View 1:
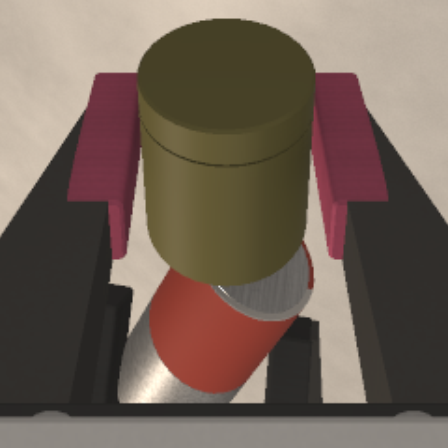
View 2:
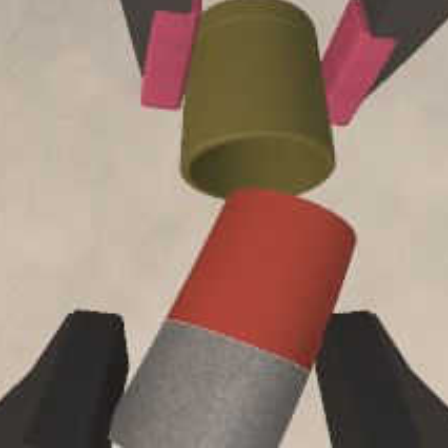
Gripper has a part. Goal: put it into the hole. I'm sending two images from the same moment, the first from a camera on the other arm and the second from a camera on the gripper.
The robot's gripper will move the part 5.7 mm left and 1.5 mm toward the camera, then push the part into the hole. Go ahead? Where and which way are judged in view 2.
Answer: Not yet. Swing the part's tail end 23° right and 3° away from the camera, pivoting on its tip. Then make that move, and slide it straight in.
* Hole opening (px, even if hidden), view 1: (226,214)
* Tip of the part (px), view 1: (256,253)
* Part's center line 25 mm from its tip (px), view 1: (209,322)
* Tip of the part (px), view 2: (290,222)
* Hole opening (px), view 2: (258,172)
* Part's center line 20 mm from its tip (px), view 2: (251,316)
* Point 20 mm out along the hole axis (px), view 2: (261,268)
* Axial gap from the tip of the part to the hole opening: 10.7 mm
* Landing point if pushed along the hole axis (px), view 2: (287,174)
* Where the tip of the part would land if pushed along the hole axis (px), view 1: (256,215)
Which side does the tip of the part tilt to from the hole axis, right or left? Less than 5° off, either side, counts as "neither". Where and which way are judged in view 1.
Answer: Right
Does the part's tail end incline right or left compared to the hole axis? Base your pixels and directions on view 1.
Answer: Left
